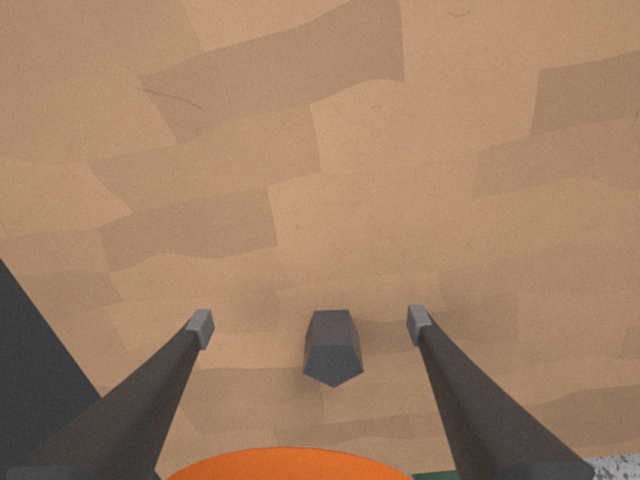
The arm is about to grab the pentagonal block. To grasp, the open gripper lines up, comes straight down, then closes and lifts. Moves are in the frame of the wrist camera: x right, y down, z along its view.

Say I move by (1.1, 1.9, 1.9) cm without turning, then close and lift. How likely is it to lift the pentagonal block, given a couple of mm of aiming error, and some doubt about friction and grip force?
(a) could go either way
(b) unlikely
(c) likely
a
